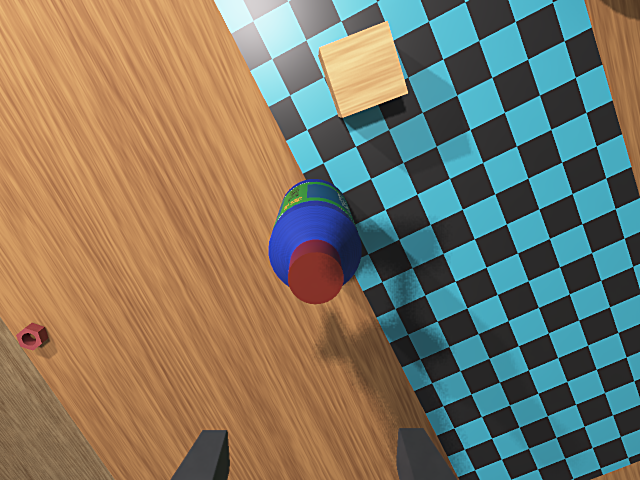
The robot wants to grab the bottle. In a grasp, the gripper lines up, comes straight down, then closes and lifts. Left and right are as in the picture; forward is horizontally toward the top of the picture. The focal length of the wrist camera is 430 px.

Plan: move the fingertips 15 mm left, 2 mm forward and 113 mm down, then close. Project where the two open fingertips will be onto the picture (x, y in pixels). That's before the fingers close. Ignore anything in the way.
(240, 282) and (328, 282)

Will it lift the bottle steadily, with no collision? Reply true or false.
false
